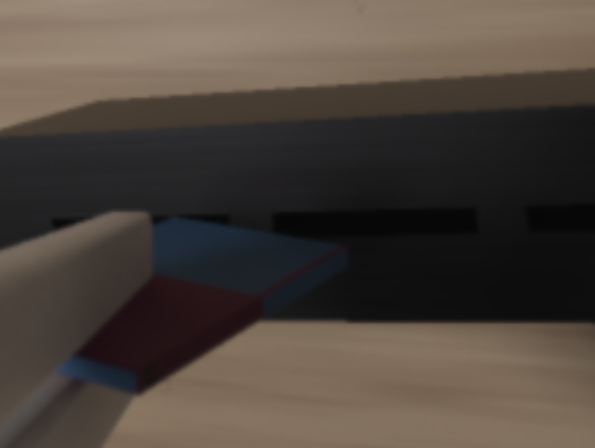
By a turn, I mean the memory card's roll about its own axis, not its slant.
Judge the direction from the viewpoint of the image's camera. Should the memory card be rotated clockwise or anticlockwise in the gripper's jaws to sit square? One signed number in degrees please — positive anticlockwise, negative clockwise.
0
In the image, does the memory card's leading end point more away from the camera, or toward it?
Away
